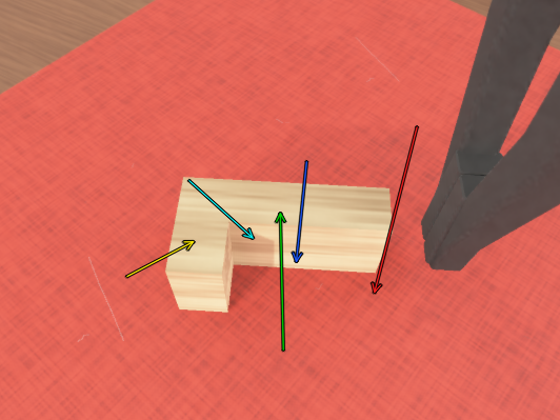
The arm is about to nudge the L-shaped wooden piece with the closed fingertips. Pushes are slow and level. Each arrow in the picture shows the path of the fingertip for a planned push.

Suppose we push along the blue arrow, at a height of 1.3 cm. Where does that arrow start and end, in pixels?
From (306, 161) to (296, 261)

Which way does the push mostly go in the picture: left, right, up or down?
down

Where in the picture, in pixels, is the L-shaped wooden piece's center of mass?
(266, 235)

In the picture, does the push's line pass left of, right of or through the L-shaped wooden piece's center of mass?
Right of it

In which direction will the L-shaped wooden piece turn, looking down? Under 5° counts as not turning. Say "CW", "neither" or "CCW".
CW
